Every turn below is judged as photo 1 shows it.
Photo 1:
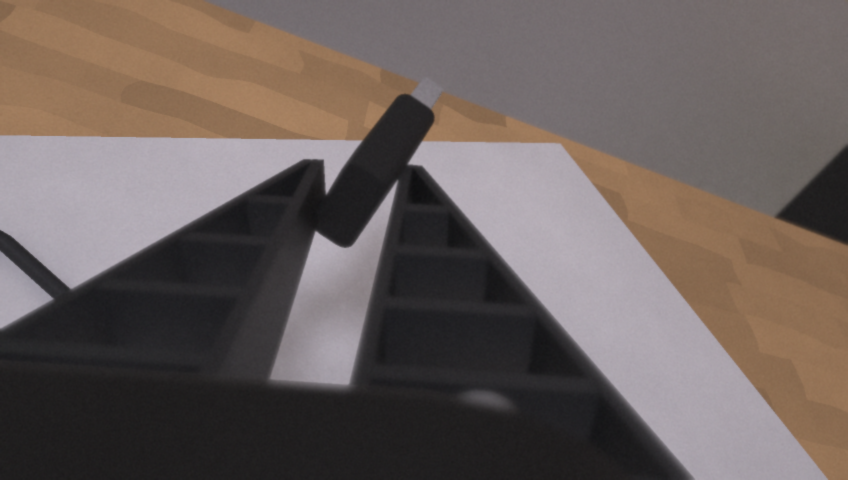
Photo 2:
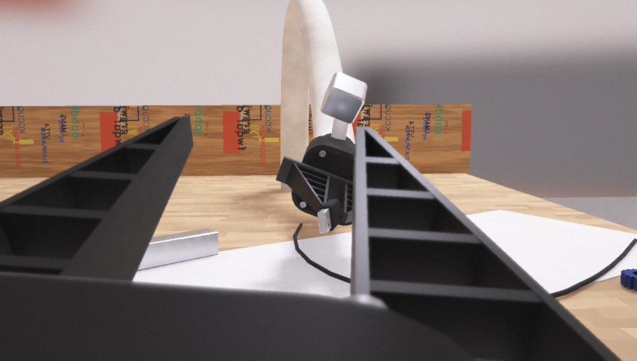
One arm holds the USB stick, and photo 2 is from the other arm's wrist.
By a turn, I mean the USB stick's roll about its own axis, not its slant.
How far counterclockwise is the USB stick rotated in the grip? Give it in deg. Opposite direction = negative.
-29
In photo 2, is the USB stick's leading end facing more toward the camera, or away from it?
Toward
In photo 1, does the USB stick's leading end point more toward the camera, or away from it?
Away
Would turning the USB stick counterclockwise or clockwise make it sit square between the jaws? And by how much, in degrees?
Counterclockwise, 29°
